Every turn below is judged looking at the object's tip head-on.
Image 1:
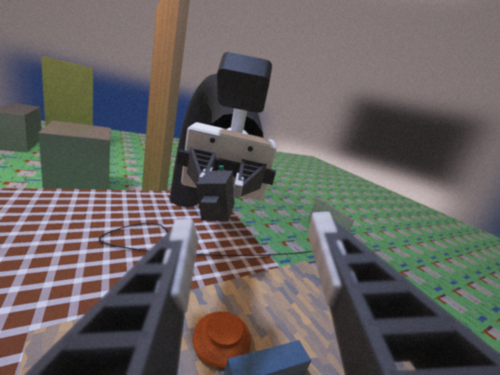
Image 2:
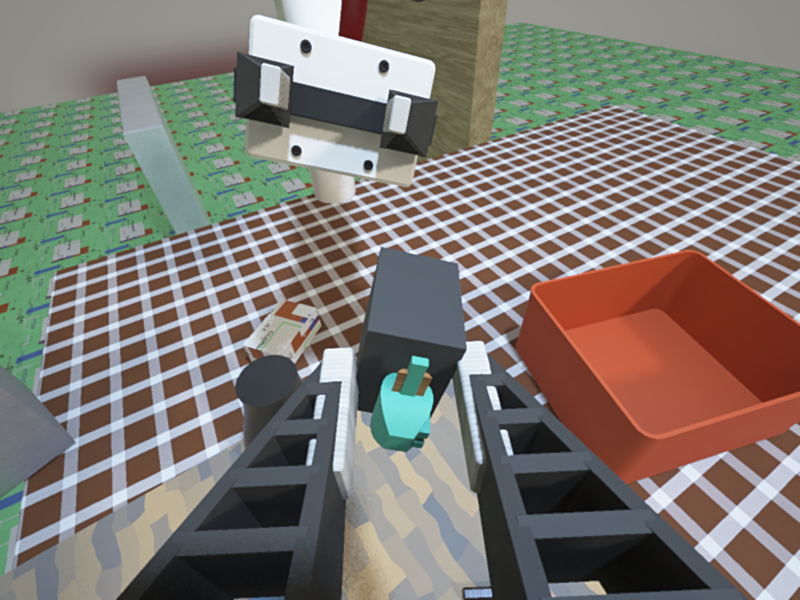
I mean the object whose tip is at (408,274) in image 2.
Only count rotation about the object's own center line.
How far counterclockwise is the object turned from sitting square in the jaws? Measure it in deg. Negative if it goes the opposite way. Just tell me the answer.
15

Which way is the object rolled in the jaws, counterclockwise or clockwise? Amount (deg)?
Counterclockwise, 15°
